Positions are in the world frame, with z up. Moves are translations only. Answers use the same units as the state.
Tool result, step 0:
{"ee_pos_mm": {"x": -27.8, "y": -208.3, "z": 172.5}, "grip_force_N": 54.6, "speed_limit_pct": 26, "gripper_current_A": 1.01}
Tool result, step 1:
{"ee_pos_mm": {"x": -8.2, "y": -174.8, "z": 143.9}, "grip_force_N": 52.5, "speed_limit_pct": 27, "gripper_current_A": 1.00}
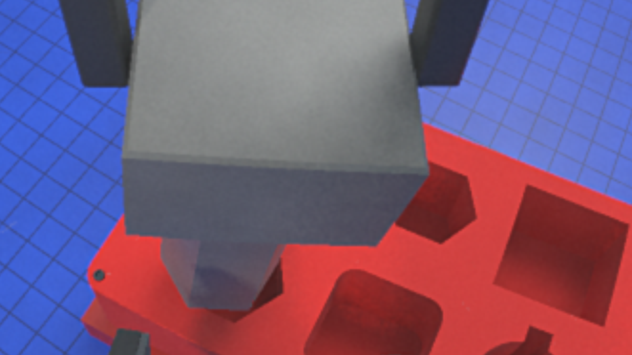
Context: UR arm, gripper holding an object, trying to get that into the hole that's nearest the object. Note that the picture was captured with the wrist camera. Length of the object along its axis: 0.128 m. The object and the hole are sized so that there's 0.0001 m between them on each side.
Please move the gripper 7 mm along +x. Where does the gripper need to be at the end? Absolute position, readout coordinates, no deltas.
{"x": -1.2, "y": -174.8, "z": 143.9}

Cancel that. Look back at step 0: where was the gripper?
{"x": -27.8, "y": -208.3, "z": 172.5}
